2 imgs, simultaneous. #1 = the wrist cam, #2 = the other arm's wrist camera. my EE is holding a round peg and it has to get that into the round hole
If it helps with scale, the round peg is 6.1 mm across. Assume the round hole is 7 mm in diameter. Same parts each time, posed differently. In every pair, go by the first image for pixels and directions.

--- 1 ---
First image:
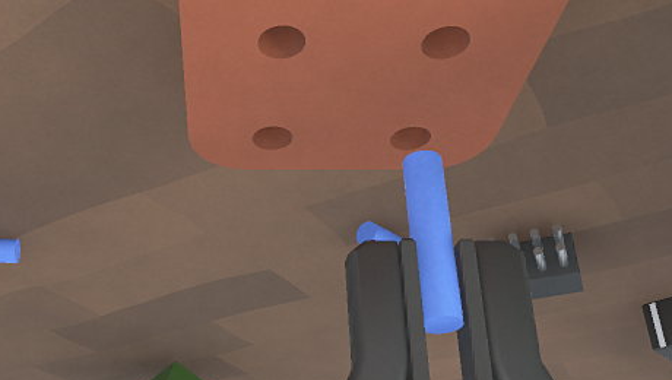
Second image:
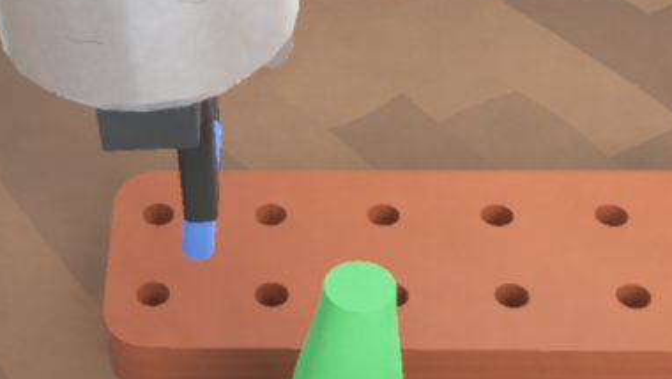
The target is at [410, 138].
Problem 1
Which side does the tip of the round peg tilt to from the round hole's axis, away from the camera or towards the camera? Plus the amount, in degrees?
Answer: away, 3 deg
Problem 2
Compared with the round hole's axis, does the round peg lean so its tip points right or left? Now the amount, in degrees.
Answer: right, 1 deg
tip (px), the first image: [422, 162]
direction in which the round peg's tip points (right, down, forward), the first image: [0.02, -0.88, 0.48]
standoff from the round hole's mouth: 10.9 mm

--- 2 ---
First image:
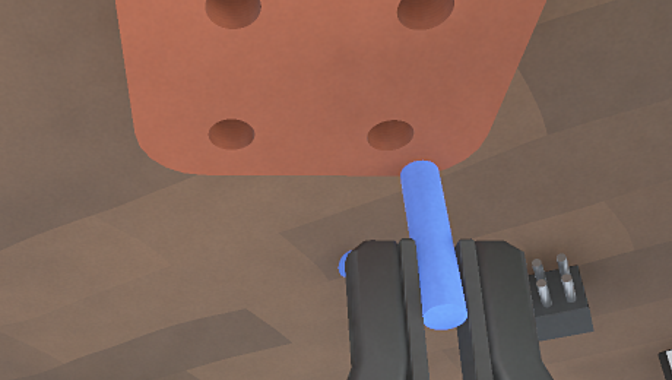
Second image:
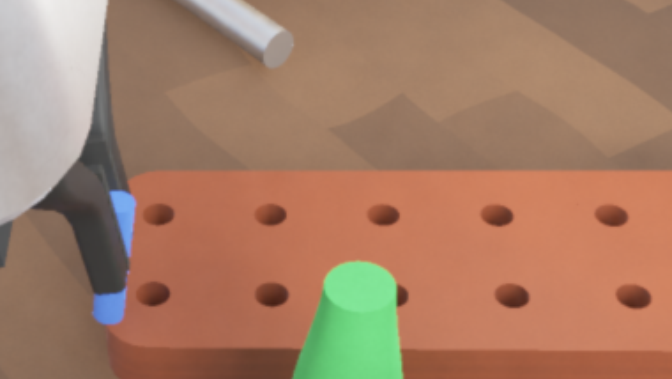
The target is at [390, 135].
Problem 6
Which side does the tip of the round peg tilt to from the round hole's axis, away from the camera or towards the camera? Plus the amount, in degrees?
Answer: away, 8 deg
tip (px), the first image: [419, 174]
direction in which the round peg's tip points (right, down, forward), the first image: [0.03, -0.78, 0.63]
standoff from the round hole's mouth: 0.6 mm

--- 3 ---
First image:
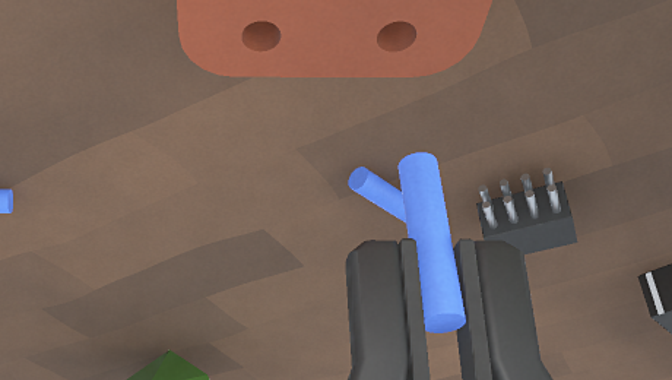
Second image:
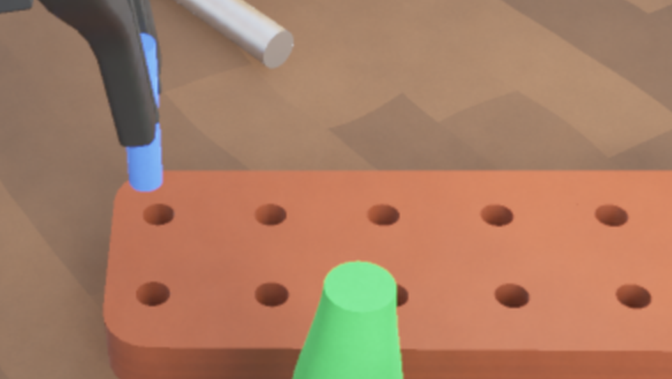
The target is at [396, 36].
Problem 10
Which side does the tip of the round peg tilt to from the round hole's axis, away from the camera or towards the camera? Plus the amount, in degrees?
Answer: 0 deg
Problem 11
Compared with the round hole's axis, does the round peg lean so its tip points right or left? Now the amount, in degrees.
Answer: 0 deg
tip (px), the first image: [417, 164]
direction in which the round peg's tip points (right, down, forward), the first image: [0.00, -0.86, 0.52]
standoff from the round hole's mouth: 28.9 mm
